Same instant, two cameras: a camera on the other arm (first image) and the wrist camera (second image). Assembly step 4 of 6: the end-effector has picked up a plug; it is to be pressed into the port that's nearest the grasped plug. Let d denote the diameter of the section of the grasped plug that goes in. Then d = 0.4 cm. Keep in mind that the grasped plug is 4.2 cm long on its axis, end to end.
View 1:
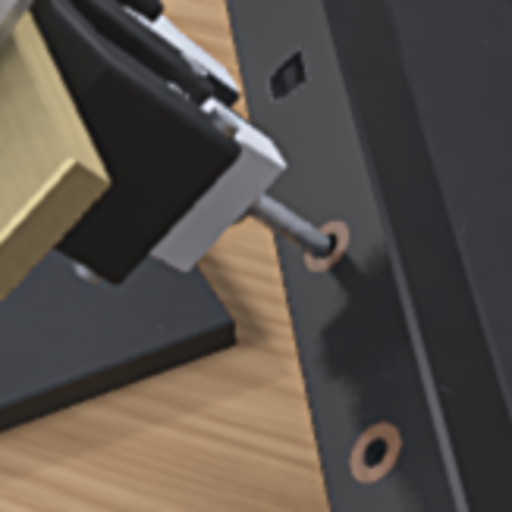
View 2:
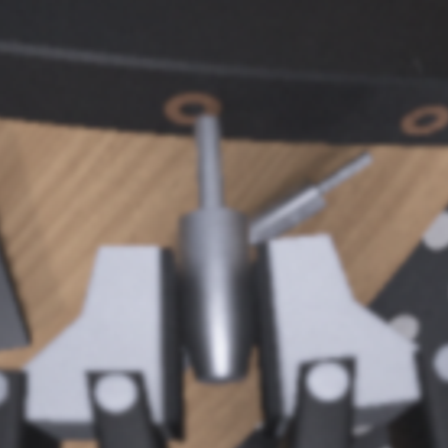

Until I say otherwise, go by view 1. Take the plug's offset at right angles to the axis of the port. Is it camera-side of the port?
Yes.
